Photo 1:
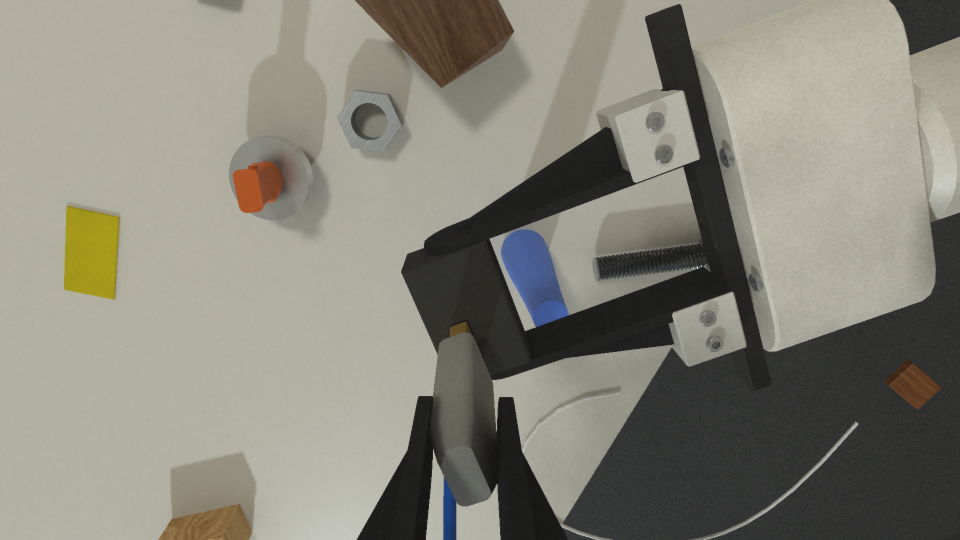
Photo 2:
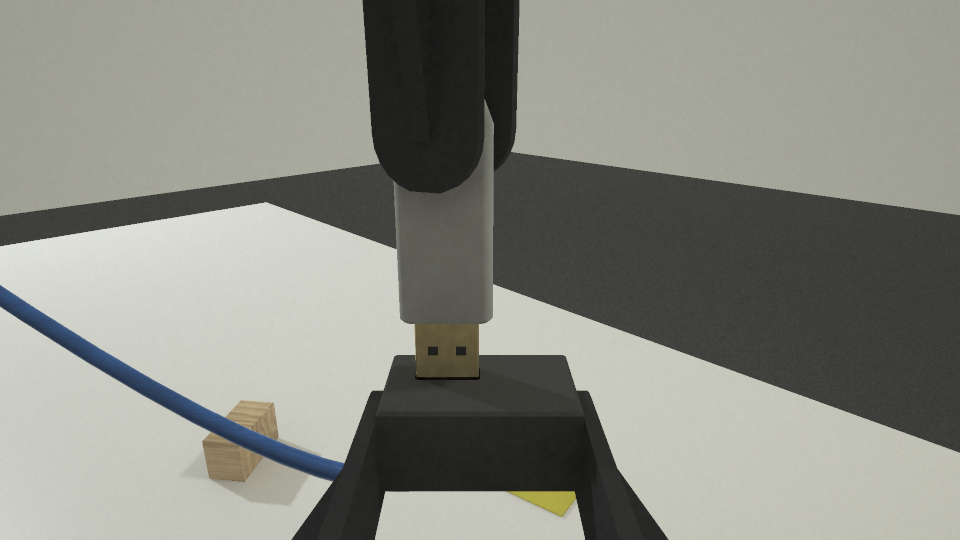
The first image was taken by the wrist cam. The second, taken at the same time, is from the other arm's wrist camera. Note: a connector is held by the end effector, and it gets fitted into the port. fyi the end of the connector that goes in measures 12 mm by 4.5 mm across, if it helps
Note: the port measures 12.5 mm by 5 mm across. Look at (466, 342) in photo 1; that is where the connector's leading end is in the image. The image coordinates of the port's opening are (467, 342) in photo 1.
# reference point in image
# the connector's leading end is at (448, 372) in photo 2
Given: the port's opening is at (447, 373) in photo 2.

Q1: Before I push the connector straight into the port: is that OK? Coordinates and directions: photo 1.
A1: Yes. It's lined up and straight, so guide it straight in.

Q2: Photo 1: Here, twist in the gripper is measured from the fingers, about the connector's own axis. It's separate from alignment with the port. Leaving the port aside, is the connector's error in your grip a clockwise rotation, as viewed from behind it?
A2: No

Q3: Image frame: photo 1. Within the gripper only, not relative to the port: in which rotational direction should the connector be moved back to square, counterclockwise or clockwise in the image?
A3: Clockwise
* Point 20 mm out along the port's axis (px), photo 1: (466, 381)
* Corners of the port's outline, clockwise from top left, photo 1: (449, 325), (467, 319), (484, 359), (466, 365)
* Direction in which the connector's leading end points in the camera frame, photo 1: [-0.01, -0.33, 0.95]
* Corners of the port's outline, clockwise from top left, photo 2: (417, 367), (479, 367), (479, 379), (414, 379)
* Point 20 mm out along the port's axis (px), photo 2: (446, 276)
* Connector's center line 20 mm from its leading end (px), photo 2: (446, 275)
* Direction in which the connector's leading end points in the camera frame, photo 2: [0.00, 0.95, 0.31]
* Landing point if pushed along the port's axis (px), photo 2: (448, 373)
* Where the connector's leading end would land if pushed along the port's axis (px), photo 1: (466, 342)
